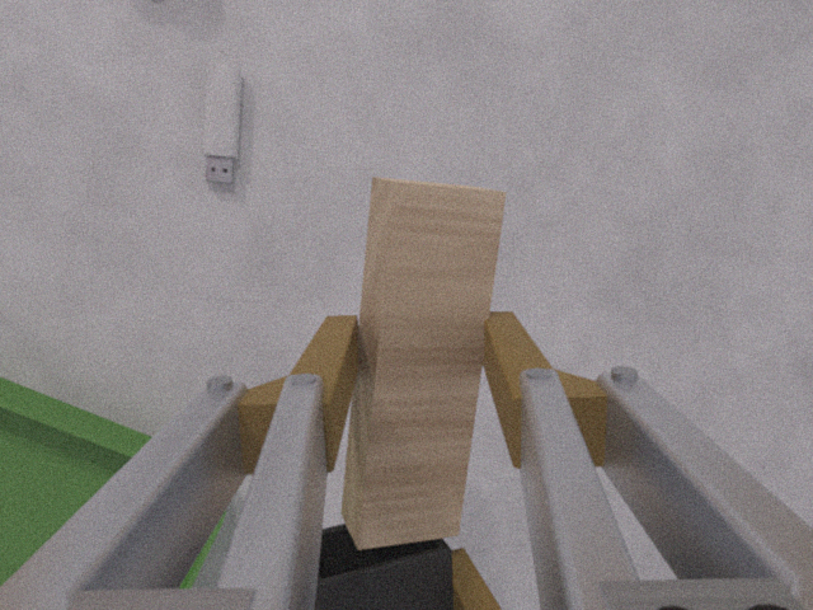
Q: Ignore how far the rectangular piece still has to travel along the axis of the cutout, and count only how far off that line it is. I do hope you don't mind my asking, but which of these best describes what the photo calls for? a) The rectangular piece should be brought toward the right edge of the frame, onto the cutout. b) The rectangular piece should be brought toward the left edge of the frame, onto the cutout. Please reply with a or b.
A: b
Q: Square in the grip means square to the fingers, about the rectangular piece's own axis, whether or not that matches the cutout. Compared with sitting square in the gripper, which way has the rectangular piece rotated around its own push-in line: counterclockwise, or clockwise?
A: It has rotated counterclockwise, by 22 degrees.
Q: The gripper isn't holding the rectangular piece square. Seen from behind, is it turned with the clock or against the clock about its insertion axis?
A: It's turned against the clock.
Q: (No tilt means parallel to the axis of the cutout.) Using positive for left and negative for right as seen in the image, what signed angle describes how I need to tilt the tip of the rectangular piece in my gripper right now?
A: -8°
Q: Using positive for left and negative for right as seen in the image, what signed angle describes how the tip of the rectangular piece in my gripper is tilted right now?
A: 8°
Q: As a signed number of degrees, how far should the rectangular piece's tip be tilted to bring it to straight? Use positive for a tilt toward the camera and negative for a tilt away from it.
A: +3°
